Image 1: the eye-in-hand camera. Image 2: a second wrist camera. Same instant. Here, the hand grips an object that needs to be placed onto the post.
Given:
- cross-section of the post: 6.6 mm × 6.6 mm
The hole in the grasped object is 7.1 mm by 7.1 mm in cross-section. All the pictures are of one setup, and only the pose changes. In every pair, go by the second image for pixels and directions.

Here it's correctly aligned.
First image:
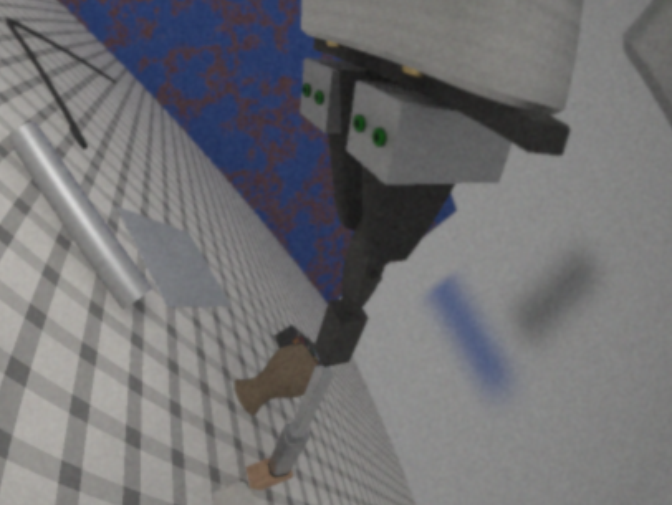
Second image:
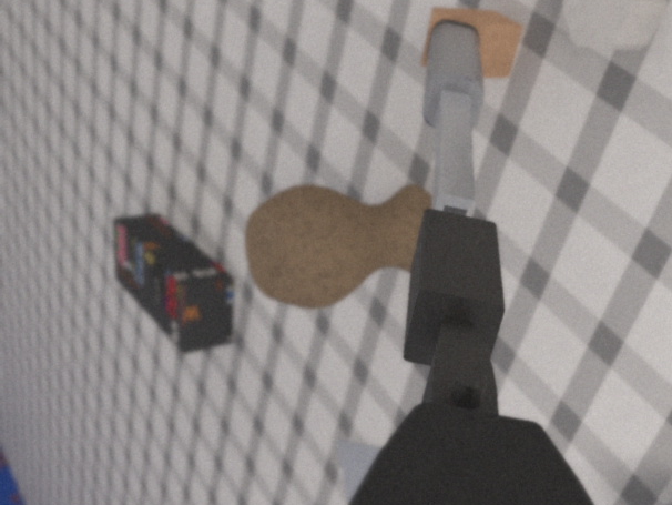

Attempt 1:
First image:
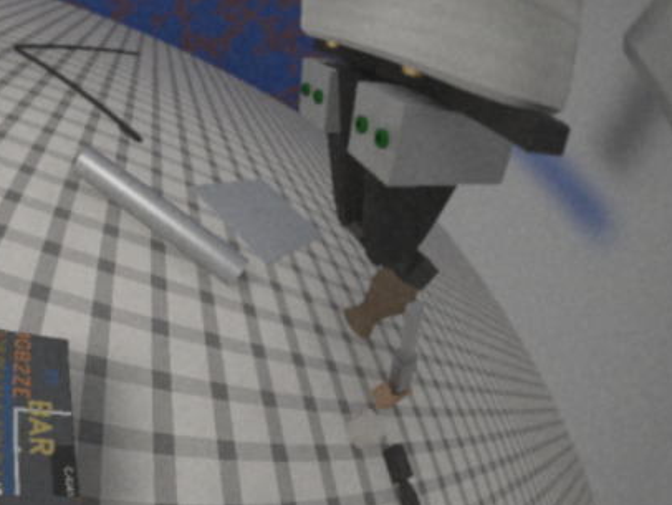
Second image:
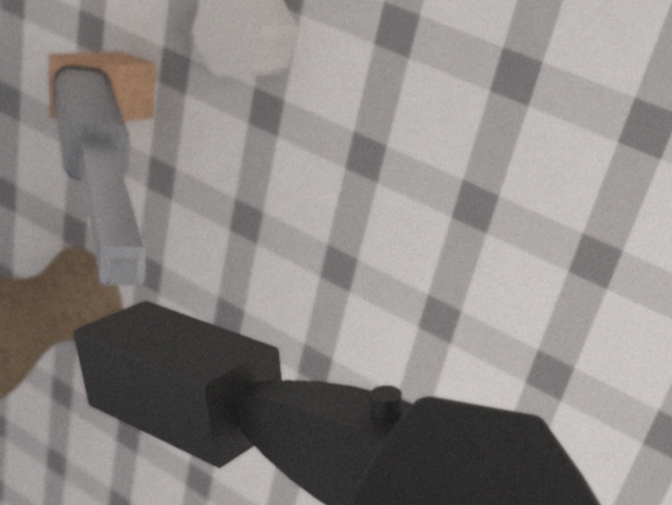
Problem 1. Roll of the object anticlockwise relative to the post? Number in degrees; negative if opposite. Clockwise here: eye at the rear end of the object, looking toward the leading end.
9

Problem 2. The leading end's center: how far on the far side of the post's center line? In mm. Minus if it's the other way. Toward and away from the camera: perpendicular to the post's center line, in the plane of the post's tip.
1

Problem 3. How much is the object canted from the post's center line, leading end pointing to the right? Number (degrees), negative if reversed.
-32
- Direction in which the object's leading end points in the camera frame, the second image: [-0.83, -0.24, 0.50]
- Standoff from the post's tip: 22 mm

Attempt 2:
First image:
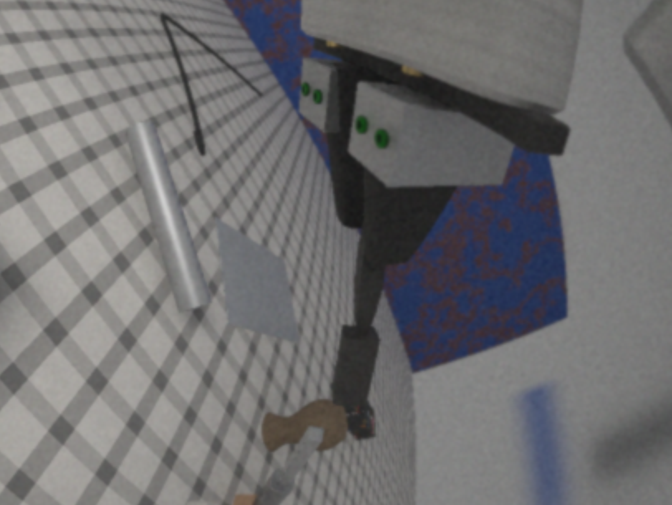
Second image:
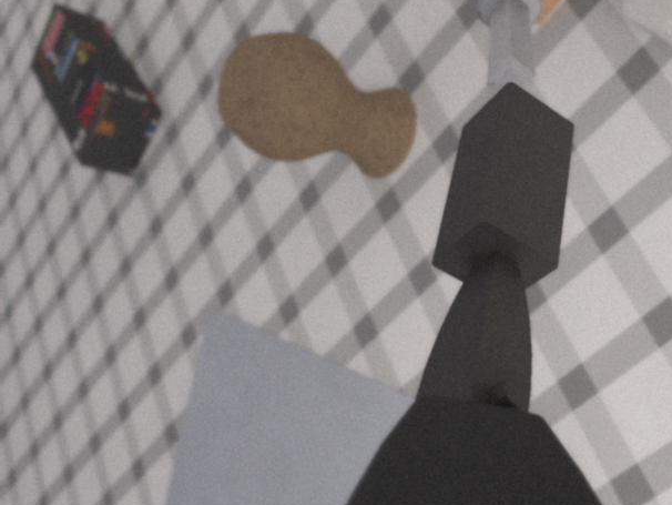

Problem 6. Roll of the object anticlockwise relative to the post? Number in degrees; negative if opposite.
1

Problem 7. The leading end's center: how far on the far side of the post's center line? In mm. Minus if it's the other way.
-4

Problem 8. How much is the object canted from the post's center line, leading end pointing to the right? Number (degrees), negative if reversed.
8
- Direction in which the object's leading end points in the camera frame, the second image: [0.16, -0.81, 0.56]
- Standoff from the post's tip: 33 mm
